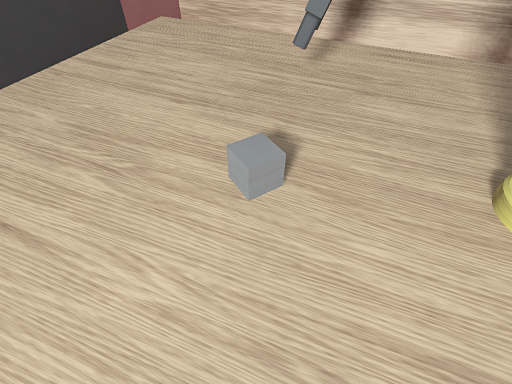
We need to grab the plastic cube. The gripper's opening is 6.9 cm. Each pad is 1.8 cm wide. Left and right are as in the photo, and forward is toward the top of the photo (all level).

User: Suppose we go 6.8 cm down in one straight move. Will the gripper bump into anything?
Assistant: Yes.
